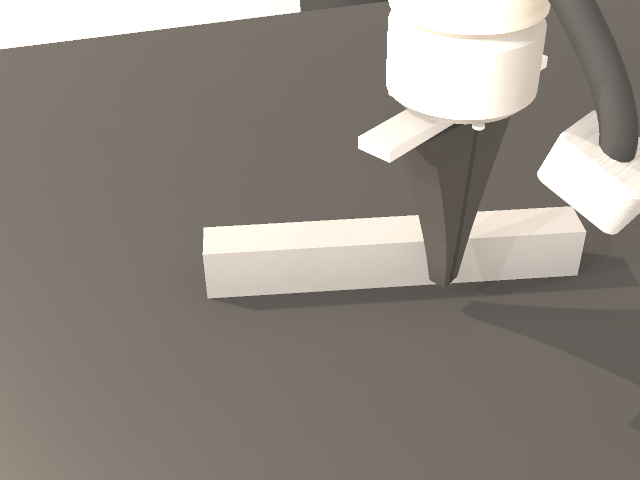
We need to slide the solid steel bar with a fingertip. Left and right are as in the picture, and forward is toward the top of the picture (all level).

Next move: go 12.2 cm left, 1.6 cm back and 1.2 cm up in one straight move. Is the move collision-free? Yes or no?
Yes
